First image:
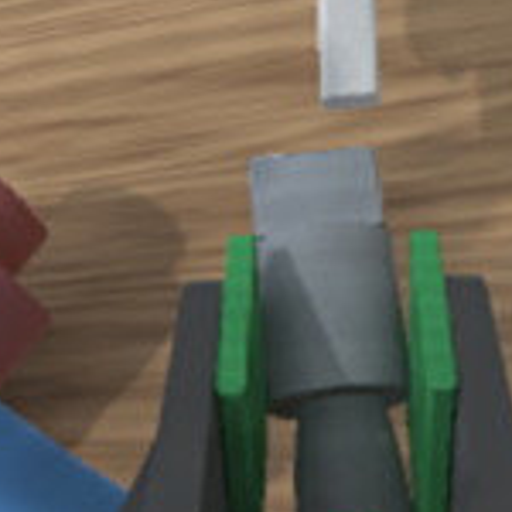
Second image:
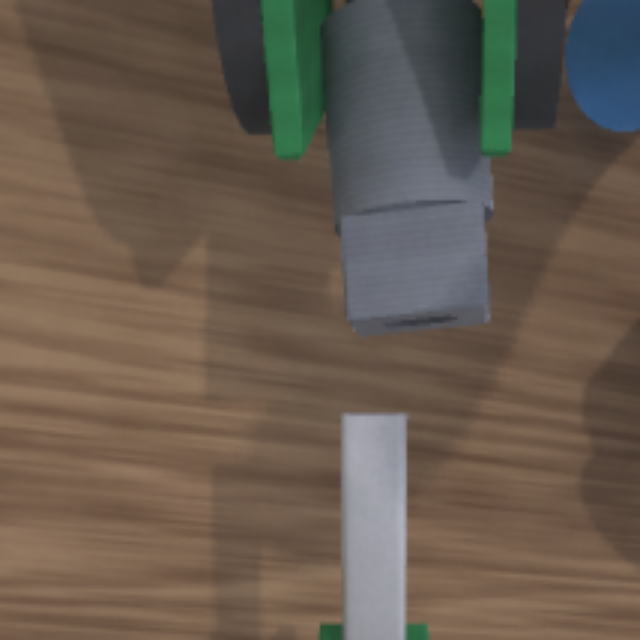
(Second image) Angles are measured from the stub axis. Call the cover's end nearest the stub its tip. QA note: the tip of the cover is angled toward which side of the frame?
Right

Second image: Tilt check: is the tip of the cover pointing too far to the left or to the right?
right

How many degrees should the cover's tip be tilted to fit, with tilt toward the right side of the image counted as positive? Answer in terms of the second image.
-4.7°

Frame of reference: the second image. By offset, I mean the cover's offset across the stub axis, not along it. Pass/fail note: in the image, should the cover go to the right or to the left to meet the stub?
To the left

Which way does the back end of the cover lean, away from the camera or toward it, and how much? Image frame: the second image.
Away from the camera, 10.7 degrees.

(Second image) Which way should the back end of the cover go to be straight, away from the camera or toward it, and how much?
Toward the camera, 10.7 degrees.

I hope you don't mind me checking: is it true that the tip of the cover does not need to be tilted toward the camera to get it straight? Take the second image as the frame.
Yes
